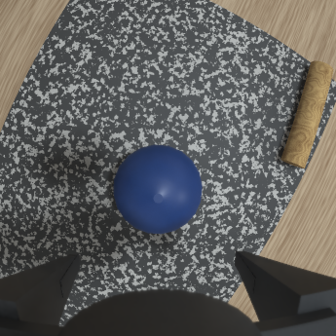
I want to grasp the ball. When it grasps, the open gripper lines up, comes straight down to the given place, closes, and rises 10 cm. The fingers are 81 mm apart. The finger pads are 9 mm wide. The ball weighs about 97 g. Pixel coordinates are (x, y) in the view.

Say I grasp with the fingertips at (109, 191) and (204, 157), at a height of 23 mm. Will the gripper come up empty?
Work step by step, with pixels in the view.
Way in: clear.
The fingers overlap it by 44 mm from their tips.
Width at the pads: 65 mm
Once gripped, the pads press on it about 10° from head-on.
Weight: about 97 g
Center of mass: (157, 189), 10 mm horizontally from the middle of where it's gripped
The pads can hold that.
Answer: No
